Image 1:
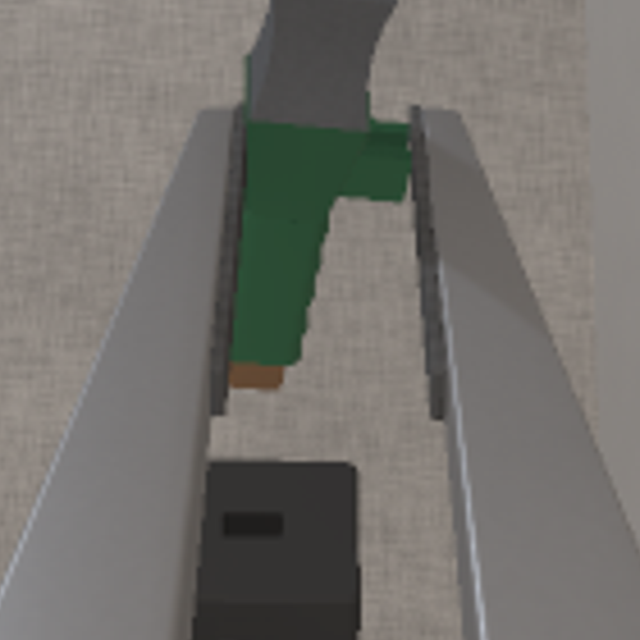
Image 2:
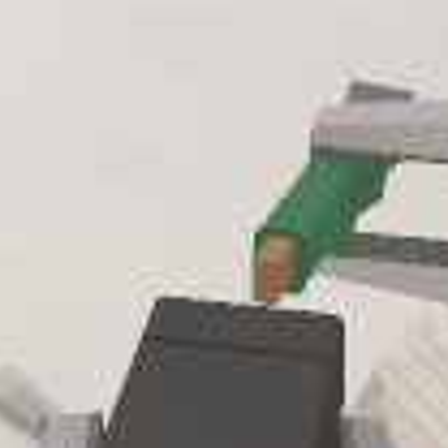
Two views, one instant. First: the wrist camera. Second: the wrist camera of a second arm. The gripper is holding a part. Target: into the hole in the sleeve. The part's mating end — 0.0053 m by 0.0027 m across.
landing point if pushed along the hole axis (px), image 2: (233, 385)
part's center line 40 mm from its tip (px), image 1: (321, 23)
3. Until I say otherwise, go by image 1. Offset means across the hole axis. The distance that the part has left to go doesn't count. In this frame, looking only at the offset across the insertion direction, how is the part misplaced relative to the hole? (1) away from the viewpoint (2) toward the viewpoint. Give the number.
1
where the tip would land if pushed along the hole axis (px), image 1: (254, 511)
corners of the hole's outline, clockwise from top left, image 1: (223, 512), (282, 513), (282, 537), (221, 536)
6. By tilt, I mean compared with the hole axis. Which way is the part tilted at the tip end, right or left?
Left
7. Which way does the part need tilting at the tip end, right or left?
Right
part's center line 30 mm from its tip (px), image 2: (345, 167)
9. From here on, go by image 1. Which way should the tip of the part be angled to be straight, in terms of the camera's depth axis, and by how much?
Toward the camera, 9°
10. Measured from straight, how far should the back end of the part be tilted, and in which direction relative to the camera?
9°, away from the camera
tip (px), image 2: (264, 282)
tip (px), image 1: (251, 377)
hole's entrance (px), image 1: (252, 524)
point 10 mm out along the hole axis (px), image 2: (270, 319)
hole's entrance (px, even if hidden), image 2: (251, 387)
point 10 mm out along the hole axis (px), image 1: (250, 440)
